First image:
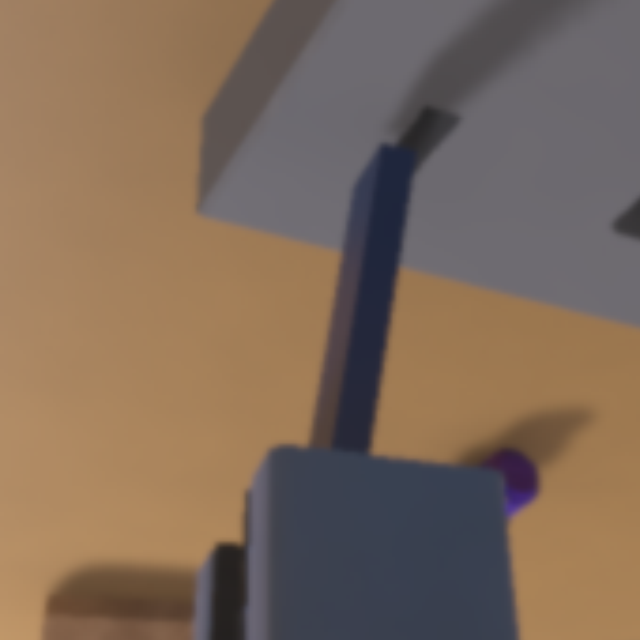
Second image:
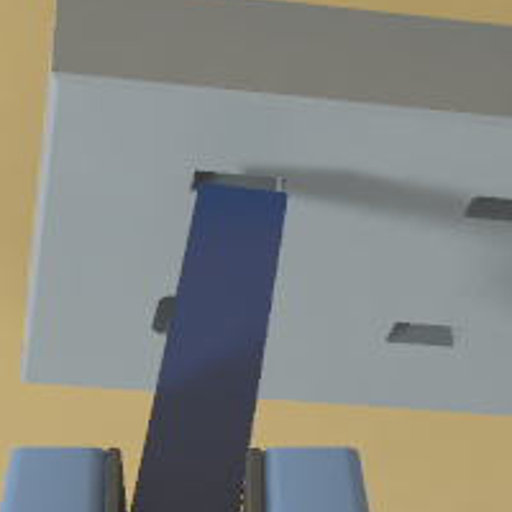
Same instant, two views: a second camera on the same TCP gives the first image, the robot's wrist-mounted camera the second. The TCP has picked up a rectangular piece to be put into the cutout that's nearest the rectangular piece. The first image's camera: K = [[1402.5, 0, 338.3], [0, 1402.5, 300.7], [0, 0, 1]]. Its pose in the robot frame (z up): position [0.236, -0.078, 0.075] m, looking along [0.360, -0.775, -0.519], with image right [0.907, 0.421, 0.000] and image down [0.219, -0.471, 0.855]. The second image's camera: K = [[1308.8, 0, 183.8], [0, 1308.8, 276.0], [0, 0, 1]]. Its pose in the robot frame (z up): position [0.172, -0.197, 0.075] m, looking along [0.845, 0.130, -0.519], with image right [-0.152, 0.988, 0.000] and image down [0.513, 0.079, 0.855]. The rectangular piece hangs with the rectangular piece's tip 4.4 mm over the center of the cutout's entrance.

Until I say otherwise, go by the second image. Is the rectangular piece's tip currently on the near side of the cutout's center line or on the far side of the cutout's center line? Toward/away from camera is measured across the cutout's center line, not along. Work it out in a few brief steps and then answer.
The second image: leading end at (242, 198), cutout at (237, 185)
The first image: leading end at (384, 169), cutout at (420, 142)
Let g be the gap along the axis, d the offset away from the second image's camera, and s the offset to the right in the second image
s ≈ 0.6 mm
In the second image it looks 1.3 mm out along the axis: 0.82 g + 0.58 d = 1.3
In the first image it looks -3.5 mm across the axis (right is positive): 0.95 d + 0.3 s = -3.5
Solving: g = 4.3 mm, d = -3.9 mm
Final answer: near side
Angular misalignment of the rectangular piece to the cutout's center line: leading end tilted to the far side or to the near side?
far side
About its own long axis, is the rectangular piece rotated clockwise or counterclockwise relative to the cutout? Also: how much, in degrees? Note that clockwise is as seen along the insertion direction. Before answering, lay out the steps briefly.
Across its leading end, its midline runs from (199, 192) to (286, 203)
Matched to the cutout, that would run from (199, 188) to (285, 208)
So it's rolled about 9° counterclockwise
Final answer: counterclockwise, 9°
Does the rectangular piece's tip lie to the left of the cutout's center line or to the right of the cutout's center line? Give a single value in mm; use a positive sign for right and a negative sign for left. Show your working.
Leading end at (242, 198), cutout at (237, 185)
Gap along the axis ≈ 4.4 mm
Pushed straight in, it lands at (241, 165)
Its miss has a component of 5.1 px right
Scale that way ≈ 9.07 px/mm
Offset = 5.1 / 9.07 = 0.6 mm
Final answer: 0.6
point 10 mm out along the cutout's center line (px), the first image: (423, 226)
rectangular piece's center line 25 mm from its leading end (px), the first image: (344, 414)
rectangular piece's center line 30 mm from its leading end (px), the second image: (199, 436)
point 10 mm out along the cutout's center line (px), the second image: (239, 261)
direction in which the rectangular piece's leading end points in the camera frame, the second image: [0.16, -0.78, 0.61]
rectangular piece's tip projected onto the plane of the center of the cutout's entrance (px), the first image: (383, 132)
